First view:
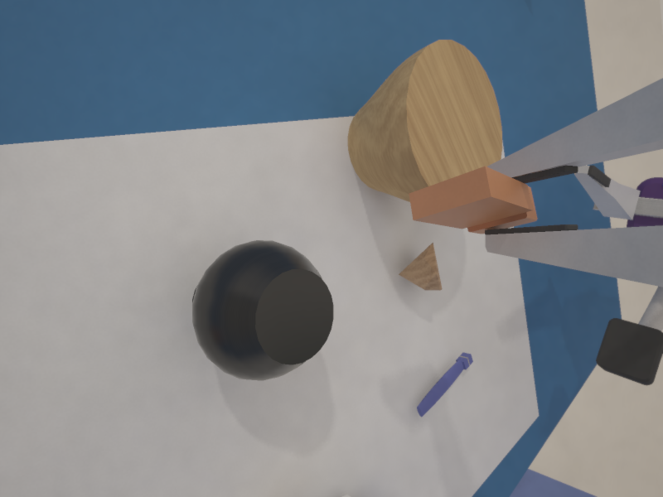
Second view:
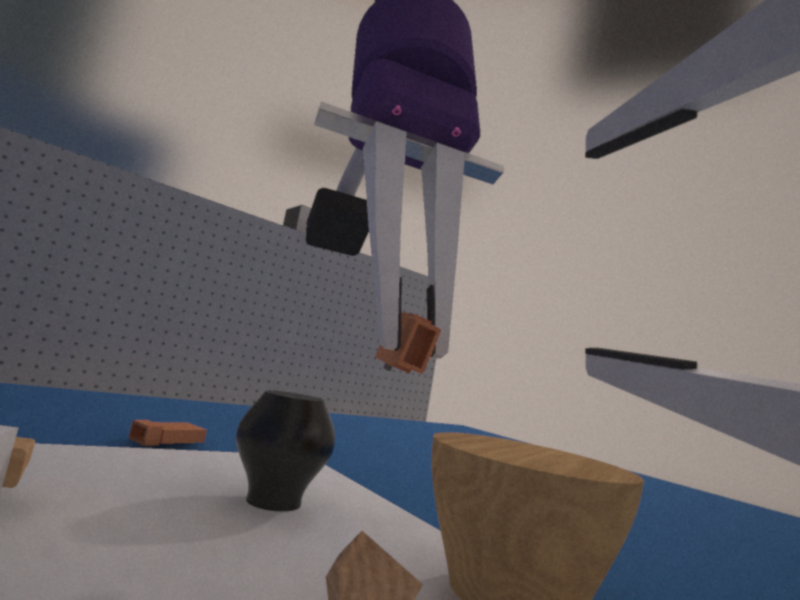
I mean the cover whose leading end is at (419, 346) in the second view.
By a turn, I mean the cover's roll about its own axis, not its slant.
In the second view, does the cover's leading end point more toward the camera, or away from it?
toward

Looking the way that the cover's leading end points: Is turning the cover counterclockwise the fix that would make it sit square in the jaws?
no

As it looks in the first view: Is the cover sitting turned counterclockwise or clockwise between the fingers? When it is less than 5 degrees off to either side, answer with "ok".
counterclockwise

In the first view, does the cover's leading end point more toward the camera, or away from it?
away
